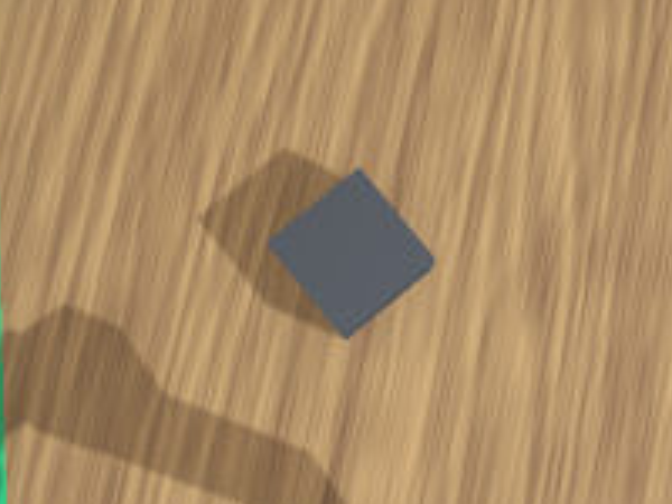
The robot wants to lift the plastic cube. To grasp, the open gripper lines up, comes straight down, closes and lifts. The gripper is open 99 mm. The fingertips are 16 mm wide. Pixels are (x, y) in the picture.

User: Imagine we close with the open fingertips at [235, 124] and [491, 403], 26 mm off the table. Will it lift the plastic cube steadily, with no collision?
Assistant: Yes
